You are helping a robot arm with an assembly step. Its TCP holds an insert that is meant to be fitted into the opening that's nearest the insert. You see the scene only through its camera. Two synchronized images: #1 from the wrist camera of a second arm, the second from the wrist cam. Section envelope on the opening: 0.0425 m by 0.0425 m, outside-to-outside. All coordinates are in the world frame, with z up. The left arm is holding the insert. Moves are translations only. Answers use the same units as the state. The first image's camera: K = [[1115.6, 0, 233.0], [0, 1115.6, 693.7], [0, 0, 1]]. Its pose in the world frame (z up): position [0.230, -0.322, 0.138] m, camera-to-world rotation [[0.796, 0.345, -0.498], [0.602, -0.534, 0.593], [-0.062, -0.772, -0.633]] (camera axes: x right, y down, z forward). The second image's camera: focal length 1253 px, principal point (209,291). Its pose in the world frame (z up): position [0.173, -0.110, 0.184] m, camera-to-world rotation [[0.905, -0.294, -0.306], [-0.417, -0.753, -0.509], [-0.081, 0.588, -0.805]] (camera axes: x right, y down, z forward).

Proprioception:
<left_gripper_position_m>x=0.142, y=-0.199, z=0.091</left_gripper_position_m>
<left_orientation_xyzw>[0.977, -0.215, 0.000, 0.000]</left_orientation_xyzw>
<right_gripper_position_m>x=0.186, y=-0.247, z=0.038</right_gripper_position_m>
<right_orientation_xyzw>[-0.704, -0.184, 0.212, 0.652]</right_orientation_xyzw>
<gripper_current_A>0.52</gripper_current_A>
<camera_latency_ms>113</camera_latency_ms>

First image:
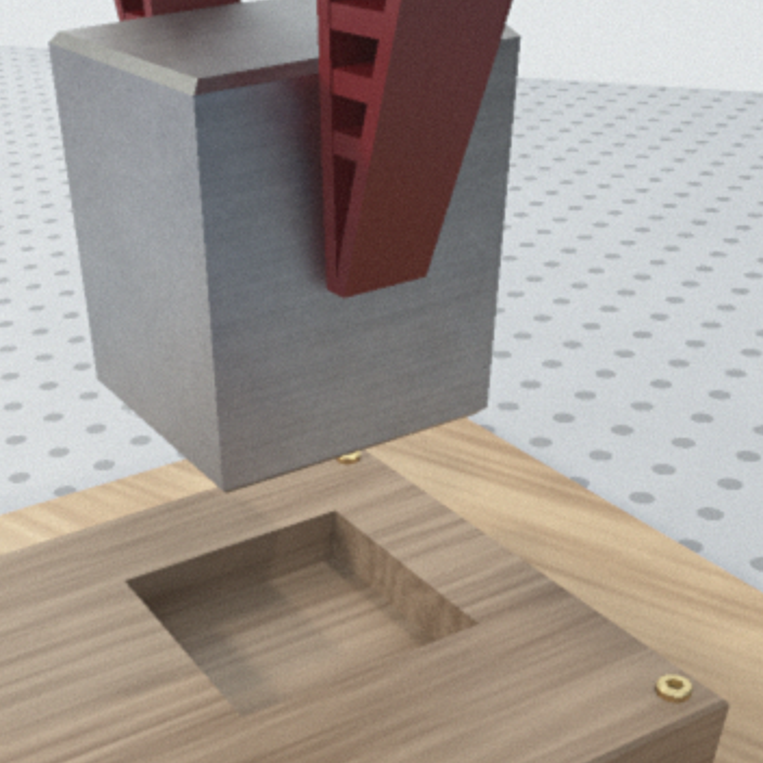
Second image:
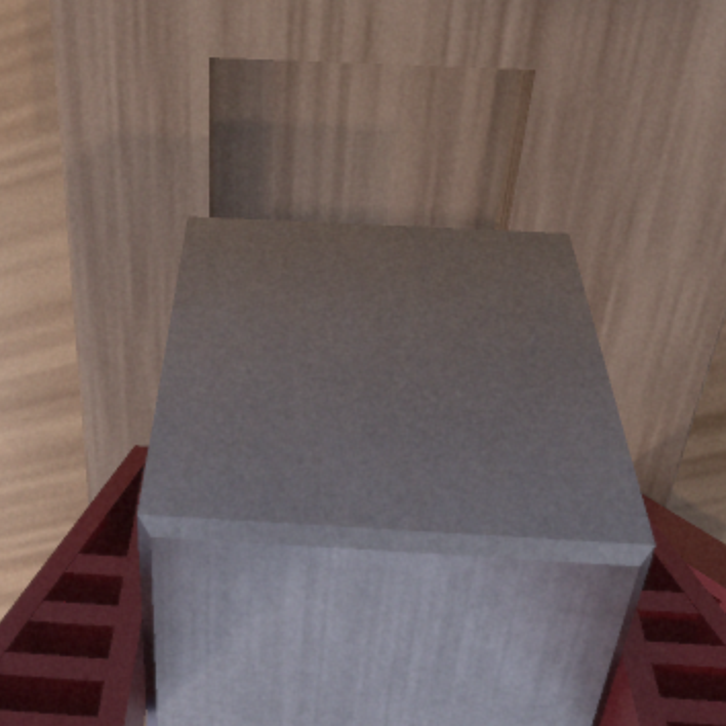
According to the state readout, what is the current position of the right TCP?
x=0.186, y=-0.247, z=0.038
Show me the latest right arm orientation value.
[-0.704, -0.184, 0.212, 0.652]
